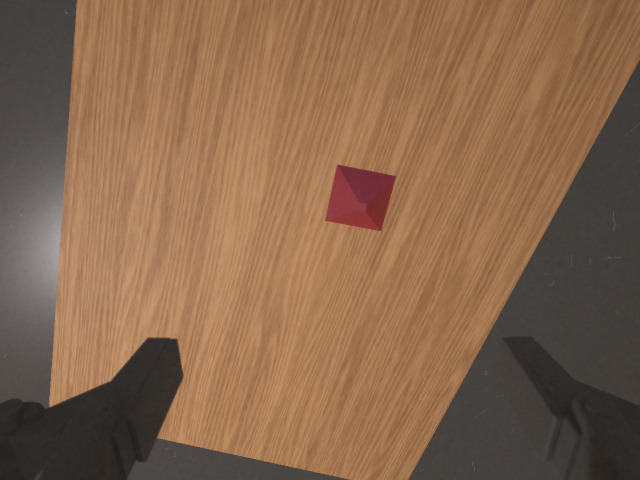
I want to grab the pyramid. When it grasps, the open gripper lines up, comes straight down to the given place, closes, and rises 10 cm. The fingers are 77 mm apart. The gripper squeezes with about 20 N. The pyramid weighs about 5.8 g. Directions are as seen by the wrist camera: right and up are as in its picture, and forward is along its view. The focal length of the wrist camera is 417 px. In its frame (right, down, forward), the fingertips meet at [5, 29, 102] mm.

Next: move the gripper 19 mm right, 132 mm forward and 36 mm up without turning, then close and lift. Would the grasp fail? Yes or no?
Yes

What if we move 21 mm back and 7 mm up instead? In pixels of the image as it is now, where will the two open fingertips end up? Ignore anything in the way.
[146, 349] and [542, 348]

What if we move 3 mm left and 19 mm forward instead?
[192, 340] and [459, 339]
